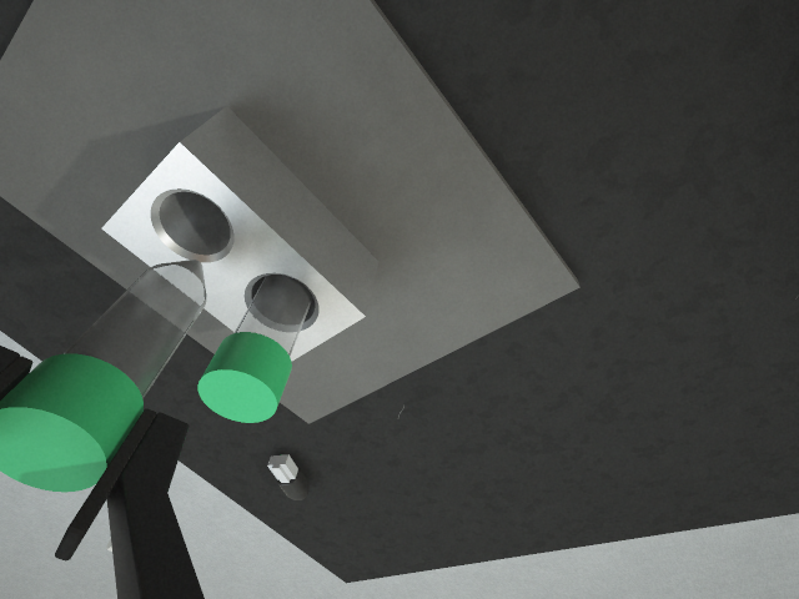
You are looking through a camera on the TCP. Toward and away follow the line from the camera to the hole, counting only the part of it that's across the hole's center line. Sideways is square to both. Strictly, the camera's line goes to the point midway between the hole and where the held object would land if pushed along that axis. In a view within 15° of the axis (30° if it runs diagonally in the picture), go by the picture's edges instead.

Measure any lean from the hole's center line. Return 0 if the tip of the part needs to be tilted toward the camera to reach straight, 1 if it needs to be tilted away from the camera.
0
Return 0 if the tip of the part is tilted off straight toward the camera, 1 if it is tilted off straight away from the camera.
1
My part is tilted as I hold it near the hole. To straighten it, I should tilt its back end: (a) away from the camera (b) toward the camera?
a
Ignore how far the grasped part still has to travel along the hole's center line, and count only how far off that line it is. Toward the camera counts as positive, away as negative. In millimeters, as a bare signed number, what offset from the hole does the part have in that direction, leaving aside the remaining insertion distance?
-7
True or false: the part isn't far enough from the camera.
False
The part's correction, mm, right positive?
-7 mm
